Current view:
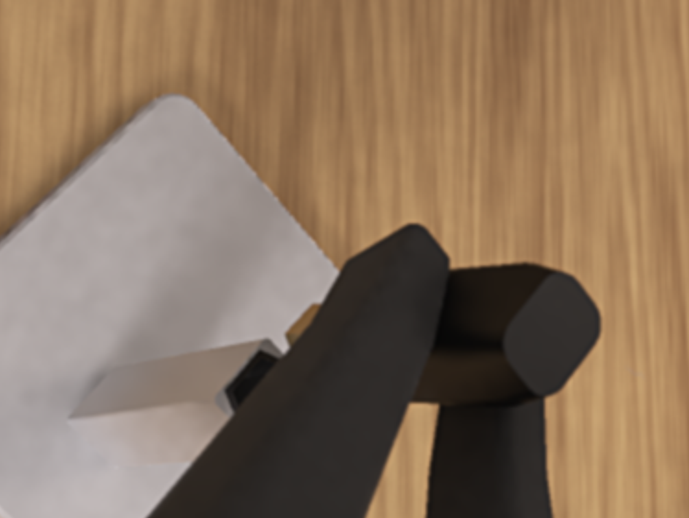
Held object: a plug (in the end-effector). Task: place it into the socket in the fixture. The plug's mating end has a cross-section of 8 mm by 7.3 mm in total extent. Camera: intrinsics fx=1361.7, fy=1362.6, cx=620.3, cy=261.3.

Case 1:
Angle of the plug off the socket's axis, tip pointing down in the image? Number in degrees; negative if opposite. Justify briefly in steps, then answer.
Tip at (315, 338)
50 mm back along its center line: (551, 333)
If it were straight, that would be at (581, 289)
The difference has a component of 38.7 px down in the image
At about 9.59 px/mm, that's 38.7 / 9.59 = 4.0 mm
Its tail end leans asin(4.0 / 50) = 5° that way, so its tip points up in the image
So: -5

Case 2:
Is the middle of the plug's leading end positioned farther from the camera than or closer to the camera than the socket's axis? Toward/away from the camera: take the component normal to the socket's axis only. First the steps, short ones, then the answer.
Tip at (315, 338), socket at (267, 396)
Gap along the axis ≈ 2.2 mm
Pushed straight in, it lands at (305, 340)
Its miss has a component of 46.3 px farther from the camera
Scale that way ≈ 6.69 px/mm
Offset = 46.3 / 6.69 = 6.9 mm
So: farther

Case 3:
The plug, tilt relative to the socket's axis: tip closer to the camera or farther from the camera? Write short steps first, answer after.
Tip at (315, 338)
50 mm back along its center line: (551, 333)
If it were straight, that would be at (581, 289)
The difference has a component of 33.4 px closer to the camera
At about 6.86 px/mm, that's 33.4 / 6.86 = 4.9 mm
Its tail end leans asin(4.9 / 50) = 6° that way, so its tip points farther from the camera
So: farther

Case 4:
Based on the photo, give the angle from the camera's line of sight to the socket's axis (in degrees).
32°

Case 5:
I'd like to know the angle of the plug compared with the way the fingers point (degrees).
50°

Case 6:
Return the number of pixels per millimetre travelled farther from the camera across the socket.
6.9

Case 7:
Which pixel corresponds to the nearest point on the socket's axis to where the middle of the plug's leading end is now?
(276, 395)

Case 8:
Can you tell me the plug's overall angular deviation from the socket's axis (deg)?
7°
